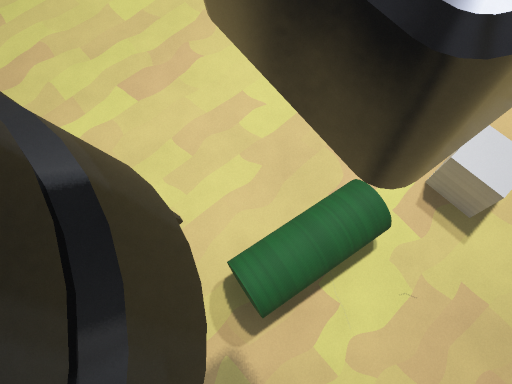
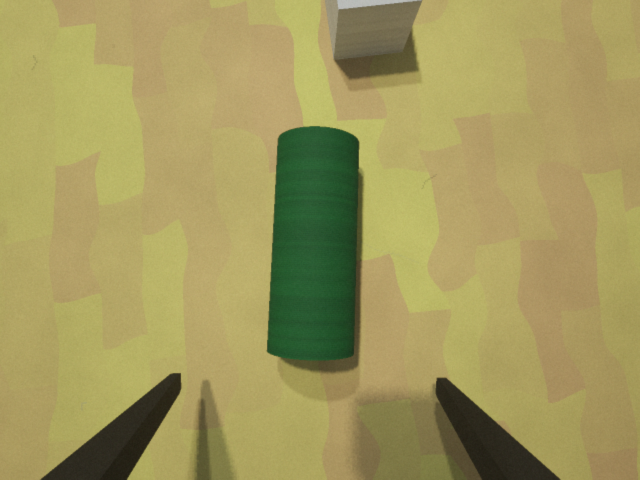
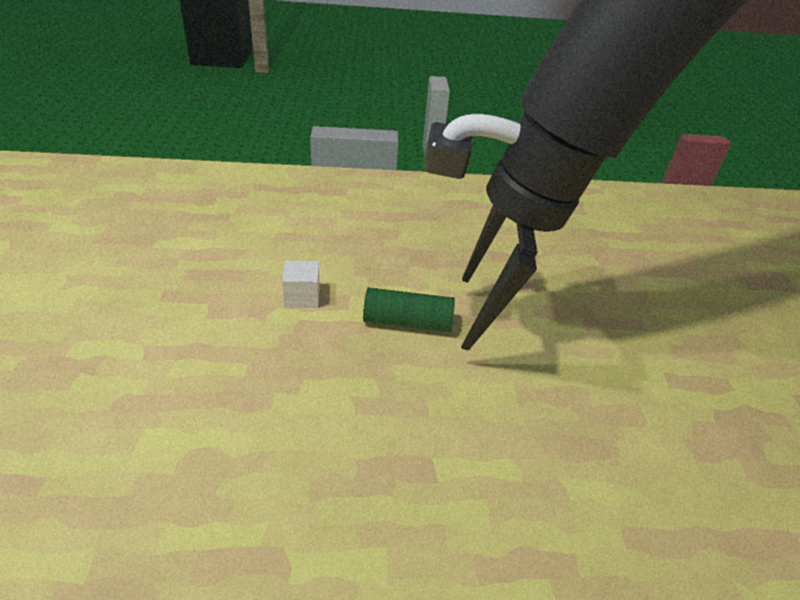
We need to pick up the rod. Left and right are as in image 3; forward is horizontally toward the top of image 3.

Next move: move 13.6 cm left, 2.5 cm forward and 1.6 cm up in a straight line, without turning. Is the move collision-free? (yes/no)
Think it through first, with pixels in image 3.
Path of the gripper's tip: (464, 312) to (311, 272)
Height above the table: 2.0 cm to 3.5 cm
Nothing is in the way.
Answer: yes
